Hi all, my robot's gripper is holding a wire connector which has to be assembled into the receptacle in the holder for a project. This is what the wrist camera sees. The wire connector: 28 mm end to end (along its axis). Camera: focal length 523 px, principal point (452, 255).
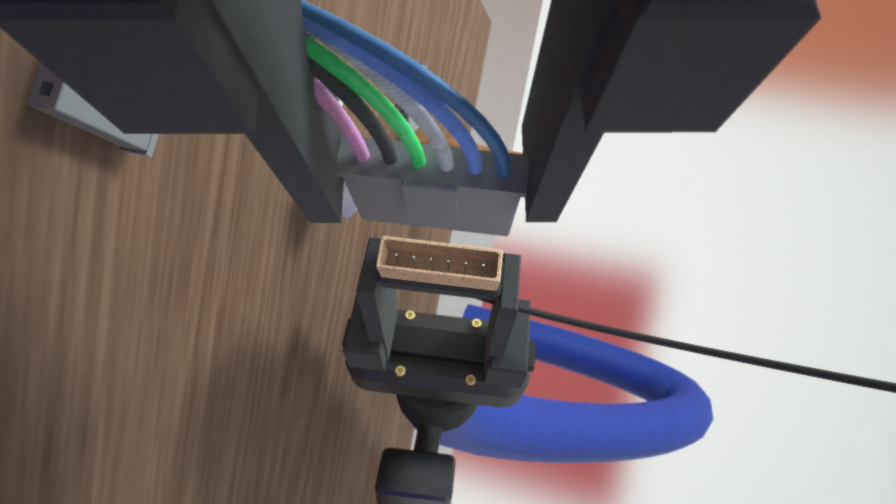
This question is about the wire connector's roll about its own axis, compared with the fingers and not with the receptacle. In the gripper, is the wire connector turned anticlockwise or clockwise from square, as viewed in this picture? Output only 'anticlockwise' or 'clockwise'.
clockwise
